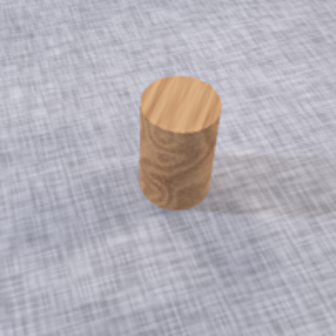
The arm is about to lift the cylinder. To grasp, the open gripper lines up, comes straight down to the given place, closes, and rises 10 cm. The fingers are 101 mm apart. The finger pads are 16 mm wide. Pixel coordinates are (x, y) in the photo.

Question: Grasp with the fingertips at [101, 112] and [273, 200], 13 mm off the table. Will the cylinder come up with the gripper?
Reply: Yes
